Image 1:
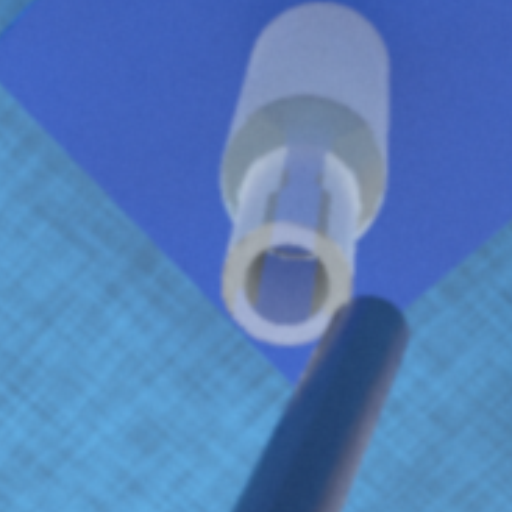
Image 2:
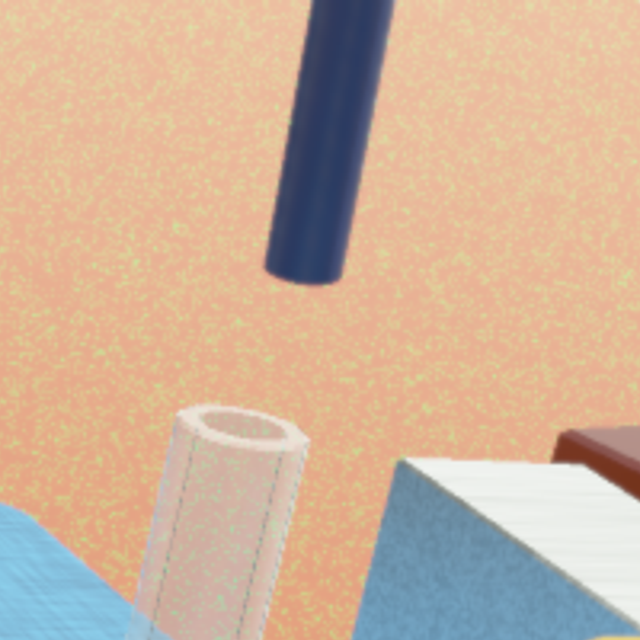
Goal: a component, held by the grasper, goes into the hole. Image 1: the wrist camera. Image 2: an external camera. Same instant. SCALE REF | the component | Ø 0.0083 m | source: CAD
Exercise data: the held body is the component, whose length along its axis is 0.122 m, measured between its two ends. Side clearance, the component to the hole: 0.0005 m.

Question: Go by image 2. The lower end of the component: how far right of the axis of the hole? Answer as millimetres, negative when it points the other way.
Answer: +2.3
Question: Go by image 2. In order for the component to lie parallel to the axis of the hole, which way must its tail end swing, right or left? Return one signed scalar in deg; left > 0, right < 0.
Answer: -3
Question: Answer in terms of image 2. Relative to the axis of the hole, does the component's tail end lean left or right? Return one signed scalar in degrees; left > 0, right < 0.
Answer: +3
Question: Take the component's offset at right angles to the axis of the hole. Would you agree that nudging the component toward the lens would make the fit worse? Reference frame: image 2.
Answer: No
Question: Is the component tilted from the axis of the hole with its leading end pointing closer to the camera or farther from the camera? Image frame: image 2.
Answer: farther
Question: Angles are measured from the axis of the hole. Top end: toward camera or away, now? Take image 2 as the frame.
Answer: toward
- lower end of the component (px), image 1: (368, 334)
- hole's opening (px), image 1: (286, 285)
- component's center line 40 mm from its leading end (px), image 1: (295, 495)
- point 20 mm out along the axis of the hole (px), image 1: (276, 351)
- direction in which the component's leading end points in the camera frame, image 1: [0.27, -0.44, 0.86]
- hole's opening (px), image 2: (243, 425)
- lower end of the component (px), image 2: (302, 270)
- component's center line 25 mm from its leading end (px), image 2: (347, 35)
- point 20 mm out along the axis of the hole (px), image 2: (286, 237)
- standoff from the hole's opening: 15.0 mm
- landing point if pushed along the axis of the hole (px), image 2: (270, 408)
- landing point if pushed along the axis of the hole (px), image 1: (370, 285)
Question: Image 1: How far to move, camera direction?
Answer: 0.7 mm away from the camera.
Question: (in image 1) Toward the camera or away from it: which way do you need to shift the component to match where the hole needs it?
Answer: Away
